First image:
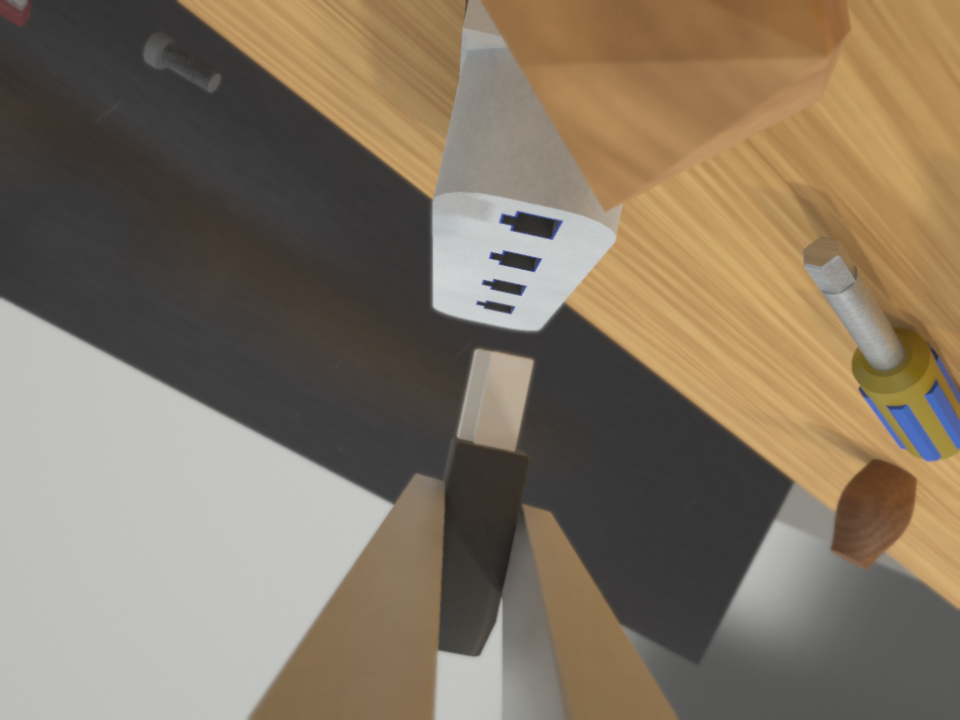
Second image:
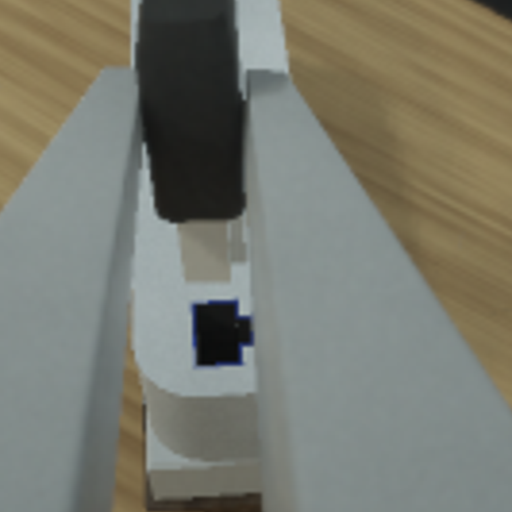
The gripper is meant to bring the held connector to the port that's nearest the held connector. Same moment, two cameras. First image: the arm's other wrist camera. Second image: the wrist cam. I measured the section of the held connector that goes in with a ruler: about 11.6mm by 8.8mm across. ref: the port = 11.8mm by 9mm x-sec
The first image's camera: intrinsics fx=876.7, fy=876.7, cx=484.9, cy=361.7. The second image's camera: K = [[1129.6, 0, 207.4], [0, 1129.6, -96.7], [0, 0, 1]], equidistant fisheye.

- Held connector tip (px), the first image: [509, 355]
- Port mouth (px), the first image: [535, 225]
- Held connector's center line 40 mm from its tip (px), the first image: [458, 595]
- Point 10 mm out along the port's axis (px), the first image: [523, 283]
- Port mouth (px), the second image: [216, 333]
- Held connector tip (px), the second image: [208, 253]
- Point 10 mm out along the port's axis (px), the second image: [213, 299]
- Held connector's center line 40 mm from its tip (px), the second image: [187, 37]
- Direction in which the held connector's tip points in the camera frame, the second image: [0.06, 0.85, 0.52]
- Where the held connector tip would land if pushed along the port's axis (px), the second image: [216, 333]
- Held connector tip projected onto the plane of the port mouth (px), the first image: [535, 225]

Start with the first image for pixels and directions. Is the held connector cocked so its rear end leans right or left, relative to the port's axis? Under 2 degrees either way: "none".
none

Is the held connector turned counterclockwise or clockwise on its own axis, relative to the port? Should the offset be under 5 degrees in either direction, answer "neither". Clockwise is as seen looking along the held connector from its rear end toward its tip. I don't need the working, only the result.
neither

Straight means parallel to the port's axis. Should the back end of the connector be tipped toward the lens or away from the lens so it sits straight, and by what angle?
Toward the lens, 5.3°

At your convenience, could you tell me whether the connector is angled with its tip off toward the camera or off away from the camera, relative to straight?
Toward
